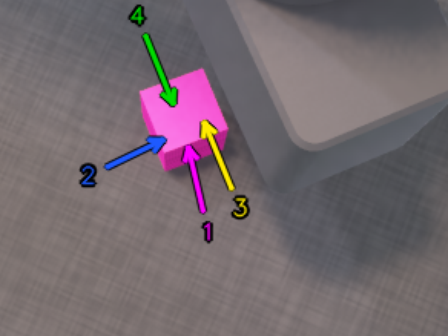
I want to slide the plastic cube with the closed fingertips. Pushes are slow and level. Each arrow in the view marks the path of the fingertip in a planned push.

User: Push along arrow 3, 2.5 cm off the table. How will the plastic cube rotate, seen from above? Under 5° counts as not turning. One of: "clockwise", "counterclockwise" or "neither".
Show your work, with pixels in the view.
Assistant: The push goes from [231, 188] to [204, 122].
In the view, it goes mostly up.
The center of mass is at [183, 122]. Projected to the push's height, it's at [183, 115].
The push's line passes right of the center of mass.
Pushing up, right of the center of mass, turns it counterclockwise.
Answer: counterclockwise
